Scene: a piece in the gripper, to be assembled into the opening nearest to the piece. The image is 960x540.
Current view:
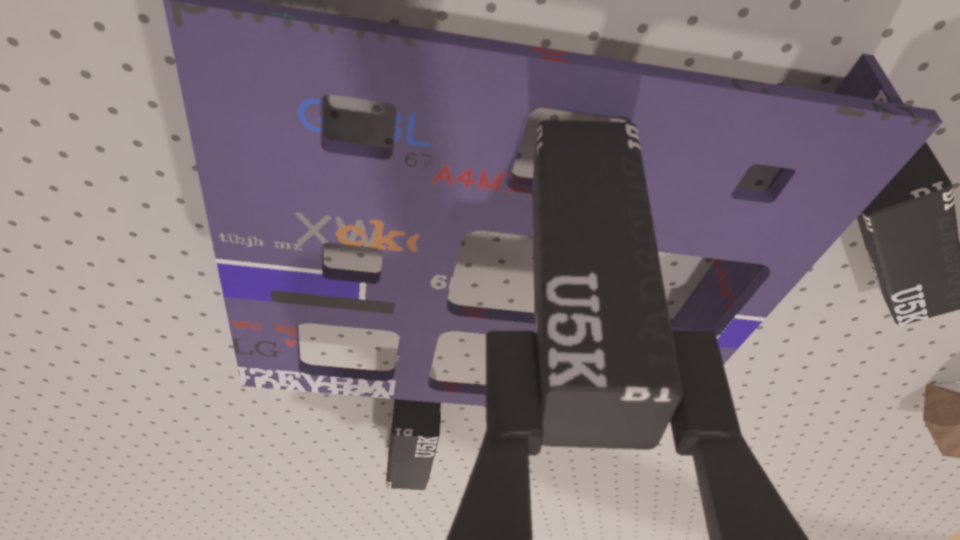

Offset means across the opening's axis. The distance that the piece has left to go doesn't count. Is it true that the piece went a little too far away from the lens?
No

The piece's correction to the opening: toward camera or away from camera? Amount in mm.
Away from camera, 2.0 mm.

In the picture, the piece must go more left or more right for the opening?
More left

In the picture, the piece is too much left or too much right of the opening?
Too much right

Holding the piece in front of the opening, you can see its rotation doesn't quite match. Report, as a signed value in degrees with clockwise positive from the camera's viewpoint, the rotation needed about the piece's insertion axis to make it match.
+10 degrees

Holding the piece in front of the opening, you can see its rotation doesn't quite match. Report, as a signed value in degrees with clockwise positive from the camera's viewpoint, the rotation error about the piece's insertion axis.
-10 degrees

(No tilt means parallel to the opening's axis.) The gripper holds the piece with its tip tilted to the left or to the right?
The tip is tilted to the right.
